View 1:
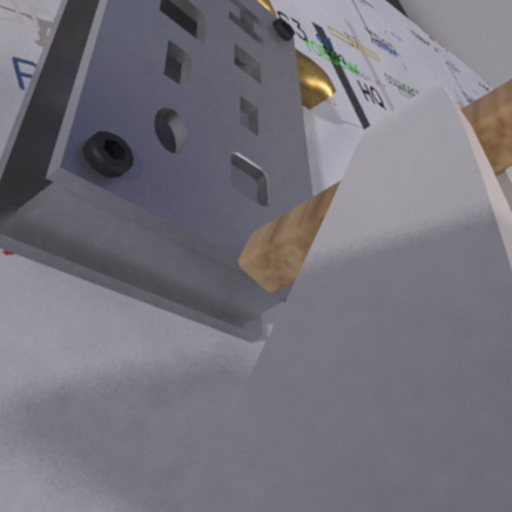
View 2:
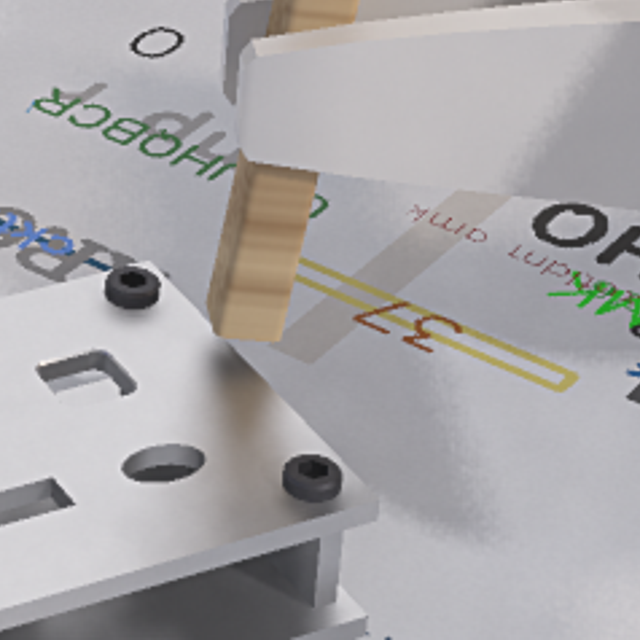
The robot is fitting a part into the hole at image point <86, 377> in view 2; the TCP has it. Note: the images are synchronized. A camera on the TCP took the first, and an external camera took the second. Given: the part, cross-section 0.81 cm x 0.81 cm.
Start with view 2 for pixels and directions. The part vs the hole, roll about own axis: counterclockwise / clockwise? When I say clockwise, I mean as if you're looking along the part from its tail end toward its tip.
Clockwise
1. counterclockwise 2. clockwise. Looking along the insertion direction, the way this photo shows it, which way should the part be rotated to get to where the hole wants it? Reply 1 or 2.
1
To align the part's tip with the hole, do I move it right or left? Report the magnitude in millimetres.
Left, 18 mm
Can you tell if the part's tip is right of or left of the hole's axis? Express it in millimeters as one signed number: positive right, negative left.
18
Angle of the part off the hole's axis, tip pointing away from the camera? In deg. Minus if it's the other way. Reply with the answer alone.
-1
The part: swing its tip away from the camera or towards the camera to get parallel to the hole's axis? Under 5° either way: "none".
none
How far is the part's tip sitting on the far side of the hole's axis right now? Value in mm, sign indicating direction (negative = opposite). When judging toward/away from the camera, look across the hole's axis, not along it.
10
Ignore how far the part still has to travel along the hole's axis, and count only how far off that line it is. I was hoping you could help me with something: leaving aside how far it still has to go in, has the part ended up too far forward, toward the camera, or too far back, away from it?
back
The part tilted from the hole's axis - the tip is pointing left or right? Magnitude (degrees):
Left, 7°
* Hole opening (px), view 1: [250, 179]
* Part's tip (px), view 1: [263, 262]
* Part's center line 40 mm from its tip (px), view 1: [469, 146]
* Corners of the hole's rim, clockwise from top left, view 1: [232, 150], [267, 173], [269, 209], [231, 186]
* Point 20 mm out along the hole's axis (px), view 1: [333, 123]
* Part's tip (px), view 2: [243, 320]
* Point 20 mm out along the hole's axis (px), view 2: [96, 230]
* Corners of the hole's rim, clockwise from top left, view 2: [32, 365], [102, 347], [141, 389], [70, 408]
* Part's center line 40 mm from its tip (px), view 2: [310, 26]
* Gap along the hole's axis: 3 mm
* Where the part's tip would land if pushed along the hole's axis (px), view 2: [241, 340]
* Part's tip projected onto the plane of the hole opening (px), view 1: [249, 270]
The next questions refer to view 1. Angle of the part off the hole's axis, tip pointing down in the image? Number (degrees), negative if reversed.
-2
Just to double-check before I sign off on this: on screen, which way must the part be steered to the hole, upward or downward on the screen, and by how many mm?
Upward, 13 mm
